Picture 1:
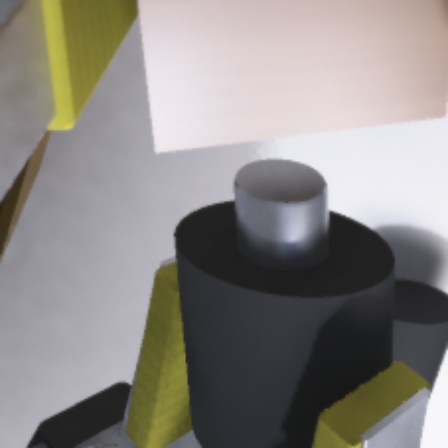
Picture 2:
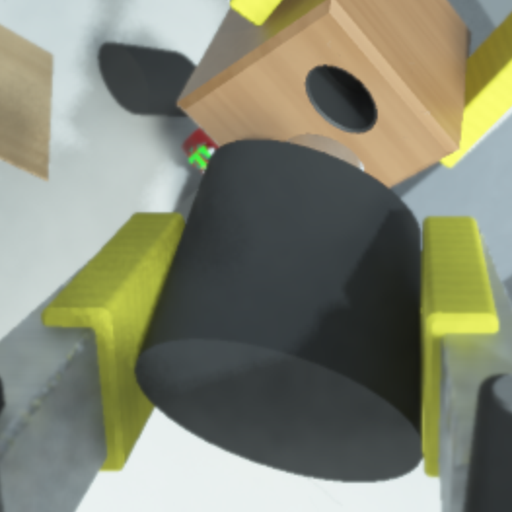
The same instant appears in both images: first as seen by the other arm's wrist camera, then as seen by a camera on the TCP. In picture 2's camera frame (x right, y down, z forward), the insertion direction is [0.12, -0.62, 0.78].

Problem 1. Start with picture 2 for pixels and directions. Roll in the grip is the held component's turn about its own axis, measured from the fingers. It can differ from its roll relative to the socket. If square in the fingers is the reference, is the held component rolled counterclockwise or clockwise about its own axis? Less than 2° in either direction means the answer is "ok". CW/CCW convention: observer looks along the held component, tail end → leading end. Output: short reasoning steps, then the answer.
Across its leading end, its midline runs from [286, 143] to [360, 177]
Square in the fingers, that would run from [282, 160] to [364, 161]
So it's rolled about 28° clockwise
=> clockwise
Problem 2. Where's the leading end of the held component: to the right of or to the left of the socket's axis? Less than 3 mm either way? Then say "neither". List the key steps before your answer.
Leading end at [323, 160], socket at [341, 100]
Gap along the axis ≈ 15.0 mm
Pushed straight in, it lands at [341, 100]
Its miss has a component of 0.2 px right
Scale that way ≈ 6.88 px/mm
Offset = 0.2 / 6.88 = 0.0 mm
=> neither
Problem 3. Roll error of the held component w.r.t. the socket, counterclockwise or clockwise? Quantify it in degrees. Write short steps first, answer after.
Across its leading end, its midline runs from [286, 143] to [360, 177]
Matched to the socket, that would run from [296, 132] to [349, 188]
So it's rolled about 24° counterclockwise
=> 24° counterclockwise
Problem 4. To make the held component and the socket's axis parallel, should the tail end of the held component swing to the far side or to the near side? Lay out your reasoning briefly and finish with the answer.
Leading end at [323, 160]
30 mm back along its center line: [299, 311]
If it were straight, that would be at [274, 325]
The difference has a component of 18.7 px to the near side
At about 6.38 px/mm, that's 18.7 / 6.38 = 2.9 mm
Its tail end leans asin(2.9 / 30) = 6° that way, so its leading end points to the far side
=> far side
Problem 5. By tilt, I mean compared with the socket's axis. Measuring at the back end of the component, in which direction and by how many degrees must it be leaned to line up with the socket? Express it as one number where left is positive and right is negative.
+4°
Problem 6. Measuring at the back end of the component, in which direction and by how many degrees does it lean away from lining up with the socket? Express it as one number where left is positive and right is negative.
-4°
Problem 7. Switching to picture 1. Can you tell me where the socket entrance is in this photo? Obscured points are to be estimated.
[277, 87]
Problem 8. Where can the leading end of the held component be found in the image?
[280, 180]
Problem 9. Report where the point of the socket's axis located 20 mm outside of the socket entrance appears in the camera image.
[280, 208]
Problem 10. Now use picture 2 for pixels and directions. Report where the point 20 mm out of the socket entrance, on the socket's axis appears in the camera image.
[316, 183]
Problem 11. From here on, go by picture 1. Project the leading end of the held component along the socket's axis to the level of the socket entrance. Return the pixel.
[278, 86]
